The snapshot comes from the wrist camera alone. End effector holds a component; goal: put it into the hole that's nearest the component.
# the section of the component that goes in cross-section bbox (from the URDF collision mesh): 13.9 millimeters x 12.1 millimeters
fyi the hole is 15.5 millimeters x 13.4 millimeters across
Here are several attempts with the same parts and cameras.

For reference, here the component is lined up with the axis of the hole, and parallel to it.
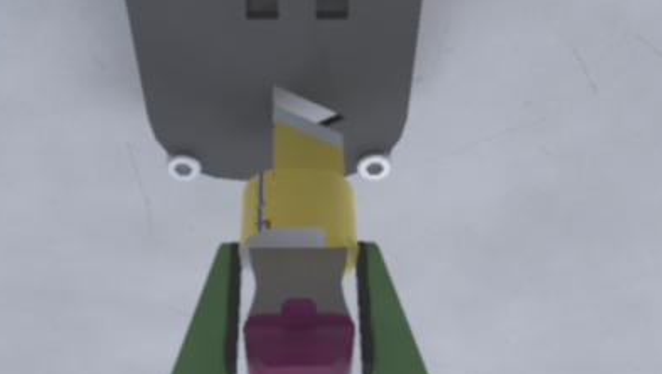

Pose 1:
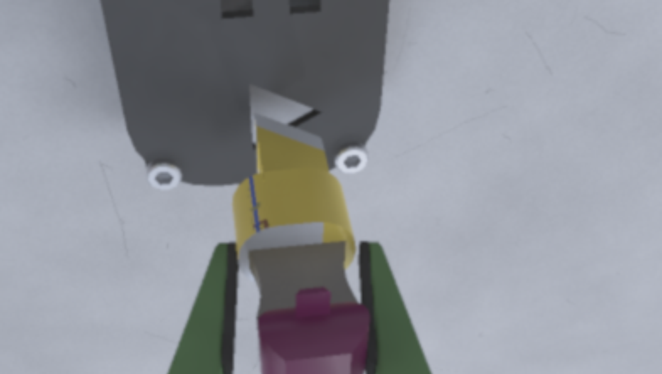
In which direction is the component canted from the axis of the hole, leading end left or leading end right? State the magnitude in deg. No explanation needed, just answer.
0°
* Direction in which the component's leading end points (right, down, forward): [-0.14, -0.74, 0.66]
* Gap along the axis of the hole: 6.9 mm
